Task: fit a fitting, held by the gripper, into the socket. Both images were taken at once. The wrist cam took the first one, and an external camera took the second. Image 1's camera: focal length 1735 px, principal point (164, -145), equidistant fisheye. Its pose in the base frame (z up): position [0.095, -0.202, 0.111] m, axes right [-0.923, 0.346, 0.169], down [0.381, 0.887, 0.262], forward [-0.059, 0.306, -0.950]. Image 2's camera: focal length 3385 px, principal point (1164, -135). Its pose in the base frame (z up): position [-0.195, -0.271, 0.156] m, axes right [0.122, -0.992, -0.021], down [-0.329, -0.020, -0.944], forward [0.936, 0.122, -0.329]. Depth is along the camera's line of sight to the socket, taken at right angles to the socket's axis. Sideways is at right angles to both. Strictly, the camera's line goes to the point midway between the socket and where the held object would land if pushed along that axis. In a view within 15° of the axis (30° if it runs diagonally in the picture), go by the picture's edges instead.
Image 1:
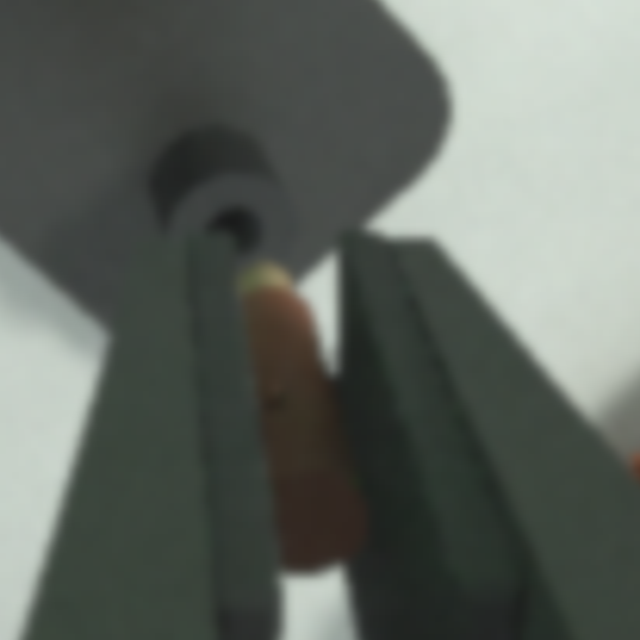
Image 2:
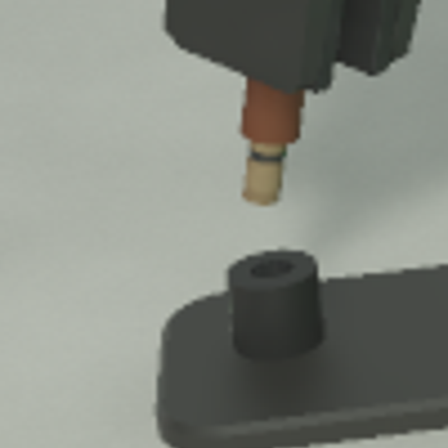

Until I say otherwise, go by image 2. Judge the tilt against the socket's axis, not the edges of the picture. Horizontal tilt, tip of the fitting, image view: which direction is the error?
Left
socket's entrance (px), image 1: (233, 233)
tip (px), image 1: (262, 289)
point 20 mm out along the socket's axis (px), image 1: (306, 394)
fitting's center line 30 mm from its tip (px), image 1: (304, 513)
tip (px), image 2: (260, 198)
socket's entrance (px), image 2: (271, 269)
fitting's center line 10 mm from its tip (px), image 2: (273, 103)
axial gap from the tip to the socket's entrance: 7.7 mm
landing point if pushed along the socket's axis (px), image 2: (269, 269)
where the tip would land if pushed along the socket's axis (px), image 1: (237, 233)
